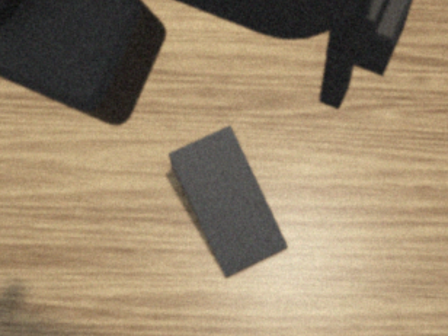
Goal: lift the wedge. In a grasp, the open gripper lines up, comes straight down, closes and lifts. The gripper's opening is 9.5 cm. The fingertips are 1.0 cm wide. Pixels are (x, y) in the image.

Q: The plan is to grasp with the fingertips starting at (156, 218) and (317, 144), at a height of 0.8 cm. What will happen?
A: It's held firmly, and lifts cleanly.
